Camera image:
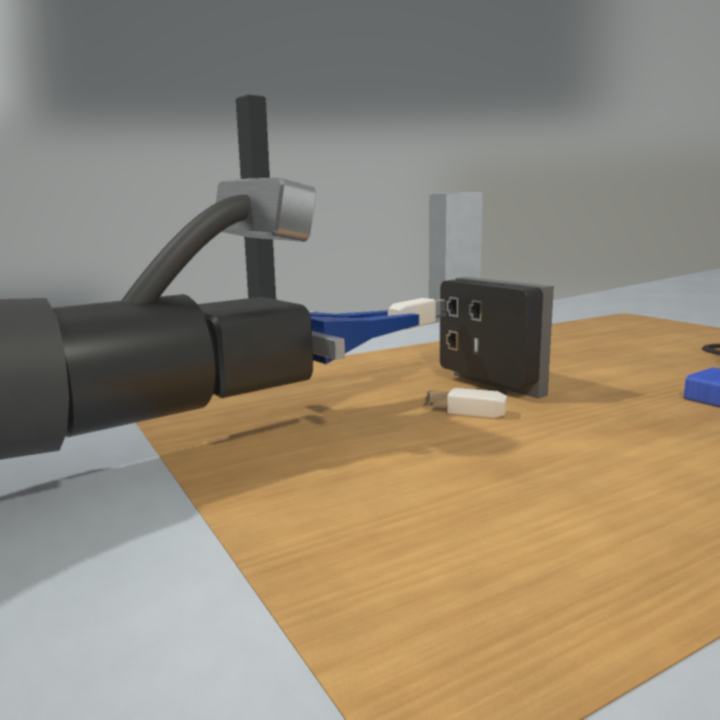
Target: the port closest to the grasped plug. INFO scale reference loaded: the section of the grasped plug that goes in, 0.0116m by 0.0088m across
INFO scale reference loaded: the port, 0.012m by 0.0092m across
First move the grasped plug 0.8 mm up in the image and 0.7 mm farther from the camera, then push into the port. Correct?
No. That move goes the wrong way. Tilt the grasped plug's back end 2.2° up in the image and 5.2° farther from the camera, pivoting on its tip. Shift the grasped plug 0.8 mm down in the image and 0.7 mm farther from the camera. Then guide it straight in.
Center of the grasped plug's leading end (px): (442, 307)
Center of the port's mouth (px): (453, 306)
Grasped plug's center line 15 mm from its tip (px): (428, 310)
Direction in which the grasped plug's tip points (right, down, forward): [0.74, -0.19, 0.65]
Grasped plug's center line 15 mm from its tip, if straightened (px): (427, 309)
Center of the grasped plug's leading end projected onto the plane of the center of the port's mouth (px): (454, 305)
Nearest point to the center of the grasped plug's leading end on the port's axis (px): (441, 308)
